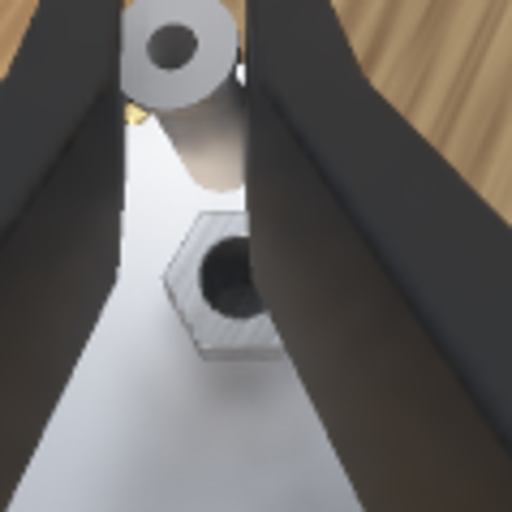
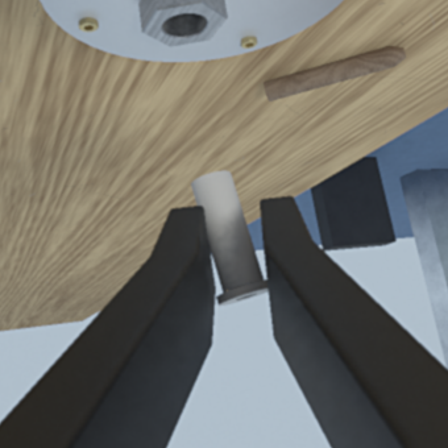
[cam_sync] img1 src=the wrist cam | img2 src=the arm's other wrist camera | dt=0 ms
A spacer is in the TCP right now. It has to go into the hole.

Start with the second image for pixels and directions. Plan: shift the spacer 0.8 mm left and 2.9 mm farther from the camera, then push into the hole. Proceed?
No. That move goes the wrong way. Tilt the spacer's back end 8° left, pivoting on its tip. Move the spacer 0.8 mm left and 2.9 mm closer to the camera. Then guide it straight in.
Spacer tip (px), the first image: (224, 151)
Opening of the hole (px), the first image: (240, 276)
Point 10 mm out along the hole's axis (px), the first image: (237, 255)
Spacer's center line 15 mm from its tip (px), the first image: (199, 102)
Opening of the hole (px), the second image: (185, 26)
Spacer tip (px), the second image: (210, 179)
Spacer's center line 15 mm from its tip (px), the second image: (228, 237)
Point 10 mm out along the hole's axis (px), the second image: (190, 60)
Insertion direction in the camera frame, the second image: [-0.16, -0.94, 0.30]
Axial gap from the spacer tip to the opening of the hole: 40.9 mm
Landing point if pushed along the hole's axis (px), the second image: (188, 31)
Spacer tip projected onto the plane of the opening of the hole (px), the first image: (235, 255)

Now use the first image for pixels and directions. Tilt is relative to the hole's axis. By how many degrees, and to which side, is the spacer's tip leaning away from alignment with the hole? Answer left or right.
8 degrees, right

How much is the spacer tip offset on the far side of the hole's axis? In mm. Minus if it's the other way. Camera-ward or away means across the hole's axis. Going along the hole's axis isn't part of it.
+3.0
